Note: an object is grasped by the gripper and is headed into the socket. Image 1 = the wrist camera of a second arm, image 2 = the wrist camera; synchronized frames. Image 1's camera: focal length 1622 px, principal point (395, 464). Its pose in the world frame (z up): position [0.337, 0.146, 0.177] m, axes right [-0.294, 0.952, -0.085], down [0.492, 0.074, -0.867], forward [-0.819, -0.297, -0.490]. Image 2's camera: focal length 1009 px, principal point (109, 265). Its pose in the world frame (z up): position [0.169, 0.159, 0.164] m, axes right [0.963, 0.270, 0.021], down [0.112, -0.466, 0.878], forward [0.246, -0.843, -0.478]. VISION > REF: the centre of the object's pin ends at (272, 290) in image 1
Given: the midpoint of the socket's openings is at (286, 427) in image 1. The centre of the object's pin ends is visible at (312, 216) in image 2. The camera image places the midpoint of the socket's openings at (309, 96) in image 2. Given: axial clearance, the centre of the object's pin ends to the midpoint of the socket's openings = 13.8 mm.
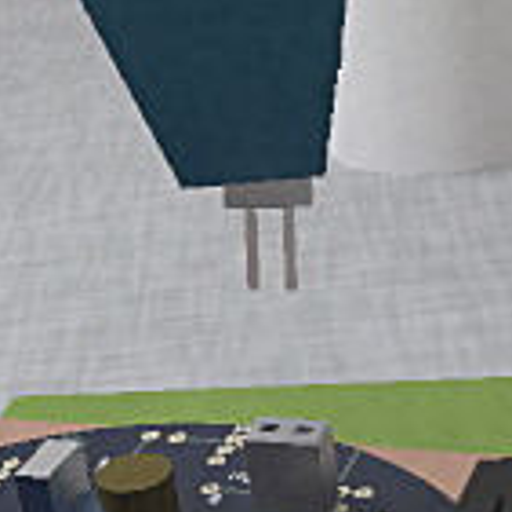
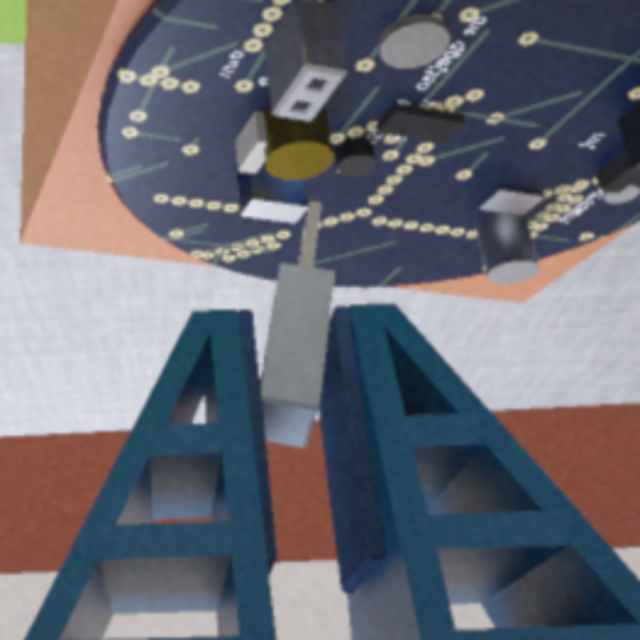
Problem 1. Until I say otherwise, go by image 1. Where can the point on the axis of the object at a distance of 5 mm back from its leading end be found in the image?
(270, 236)

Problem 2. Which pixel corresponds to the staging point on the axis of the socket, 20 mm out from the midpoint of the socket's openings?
(260, 233)

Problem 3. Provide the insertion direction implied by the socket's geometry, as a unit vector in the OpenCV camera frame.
[0.09, 0.87, 0.49]

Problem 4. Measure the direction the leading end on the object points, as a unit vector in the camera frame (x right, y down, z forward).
[0.02, 0.96, 0.27]

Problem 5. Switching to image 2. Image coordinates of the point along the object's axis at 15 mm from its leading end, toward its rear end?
(292, 362)

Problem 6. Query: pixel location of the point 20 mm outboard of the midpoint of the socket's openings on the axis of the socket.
(335, 278)

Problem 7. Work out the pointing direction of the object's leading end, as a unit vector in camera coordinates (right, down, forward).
[0.22, -0.83, 0.52]

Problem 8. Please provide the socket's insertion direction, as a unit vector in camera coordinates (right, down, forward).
[-0.02, -0.88, 0.48]

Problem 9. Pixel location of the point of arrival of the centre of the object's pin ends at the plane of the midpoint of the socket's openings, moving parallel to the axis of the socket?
(295, 95)

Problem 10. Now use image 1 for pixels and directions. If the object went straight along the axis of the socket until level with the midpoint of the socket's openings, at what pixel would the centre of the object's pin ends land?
(290, 420)

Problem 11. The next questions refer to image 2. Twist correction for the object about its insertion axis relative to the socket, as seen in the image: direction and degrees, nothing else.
clockwise 18°

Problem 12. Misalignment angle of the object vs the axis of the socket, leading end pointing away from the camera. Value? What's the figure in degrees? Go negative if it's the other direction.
7

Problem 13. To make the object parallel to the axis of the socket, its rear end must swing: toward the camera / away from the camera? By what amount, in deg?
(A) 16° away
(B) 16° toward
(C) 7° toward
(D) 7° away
D

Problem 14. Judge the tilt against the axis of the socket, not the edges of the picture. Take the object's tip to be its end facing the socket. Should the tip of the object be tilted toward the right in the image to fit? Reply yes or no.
no

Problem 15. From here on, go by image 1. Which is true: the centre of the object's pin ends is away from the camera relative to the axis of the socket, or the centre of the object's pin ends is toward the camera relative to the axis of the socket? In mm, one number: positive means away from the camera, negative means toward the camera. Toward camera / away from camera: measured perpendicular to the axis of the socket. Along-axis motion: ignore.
1

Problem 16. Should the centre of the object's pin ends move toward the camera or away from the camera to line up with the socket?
toward
